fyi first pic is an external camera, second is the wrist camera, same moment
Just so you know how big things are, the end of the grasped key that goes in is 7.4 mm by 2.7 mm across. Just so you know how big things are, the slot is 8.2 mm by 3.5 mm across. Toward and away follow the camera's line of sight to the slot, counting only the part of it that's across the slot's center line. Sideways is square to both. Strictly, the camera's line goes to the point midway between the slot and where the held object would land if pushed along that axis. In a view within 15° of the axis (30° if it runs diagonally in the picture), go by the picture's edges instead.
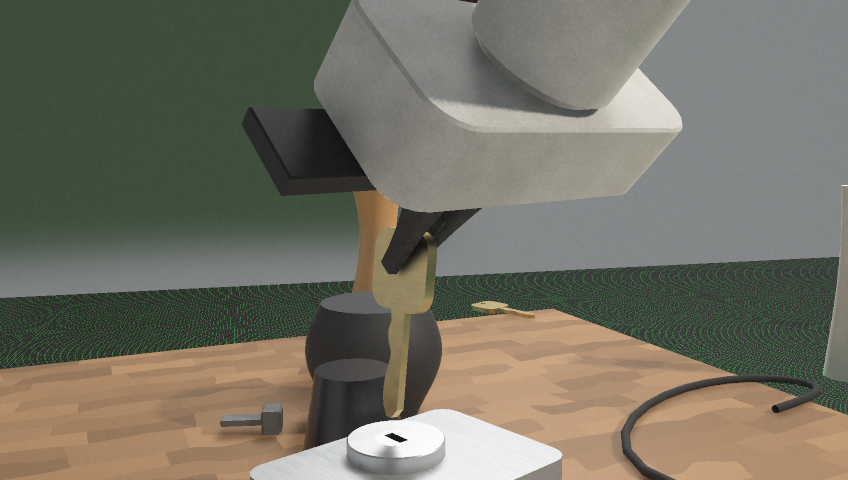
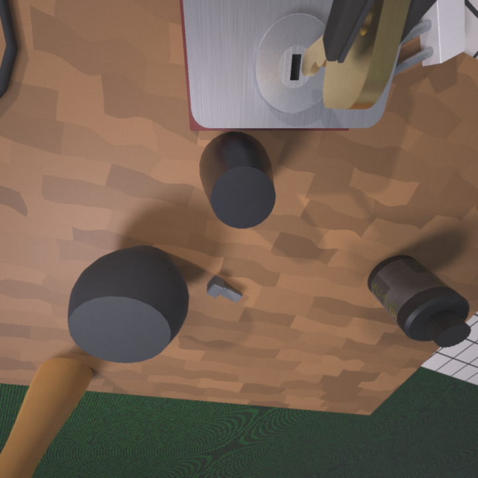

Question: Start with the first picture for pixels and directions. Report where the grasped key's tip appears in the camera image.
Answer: (391, 416)
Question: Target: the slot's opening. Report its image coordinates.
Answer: (395, 437)
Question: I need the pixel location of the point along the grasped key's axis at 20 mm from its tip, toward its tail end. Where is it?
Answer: (396, 353)
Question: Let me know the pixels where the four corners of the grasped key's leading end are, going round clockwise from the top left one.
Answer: (386, 415), (392, 414), (397, 416), (390, 417)
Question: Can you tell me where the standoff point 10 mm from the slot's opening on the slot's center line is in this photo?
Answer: (395, 407)
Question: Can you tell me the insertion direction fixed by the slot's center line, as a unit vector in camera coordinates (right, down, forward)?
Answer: [0.00, 0.99, 0.13]
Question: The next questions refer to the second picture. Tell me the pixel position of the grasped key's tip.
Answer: (305, 65)
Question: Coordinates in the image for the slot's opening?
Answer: (295, 67)
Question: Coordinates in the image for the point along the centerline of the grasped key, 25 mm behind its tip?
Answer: (326, 52)
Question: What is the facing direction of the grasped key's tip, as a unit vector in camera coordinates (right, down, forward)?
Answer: [0.02, -0.48, 0.88]
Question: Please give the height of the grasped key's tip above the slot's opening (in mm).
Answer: 7.4
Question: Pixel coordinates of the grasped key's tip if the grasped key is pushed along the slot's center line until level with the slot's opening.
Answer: (299, 68)
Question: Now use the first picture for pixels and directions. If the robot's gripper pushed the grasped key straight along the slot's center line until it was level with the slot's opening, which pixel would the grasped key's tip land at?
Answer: (392, 438)
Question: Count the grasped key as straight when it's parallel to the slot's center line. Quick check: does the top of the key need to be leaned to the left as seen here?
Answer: Yes.
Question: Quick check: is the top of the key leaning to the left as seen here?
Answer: No.
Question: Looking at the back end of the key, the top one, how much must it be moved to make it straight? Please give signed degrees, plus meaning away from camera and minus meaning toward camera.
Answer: -4°
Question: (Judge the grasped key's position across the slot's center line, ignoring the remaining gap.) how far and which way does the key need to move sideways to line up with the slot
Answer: 1.2 mm right
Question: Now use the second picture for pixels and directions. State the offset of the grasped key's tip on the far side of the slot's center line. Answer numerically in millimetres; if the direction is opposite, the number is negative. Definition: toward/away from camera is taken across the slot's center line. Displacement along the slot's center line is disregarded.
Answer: 1.3
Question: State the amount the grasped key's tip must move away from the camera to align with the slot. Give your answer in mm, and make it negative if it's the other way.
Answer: -1.3
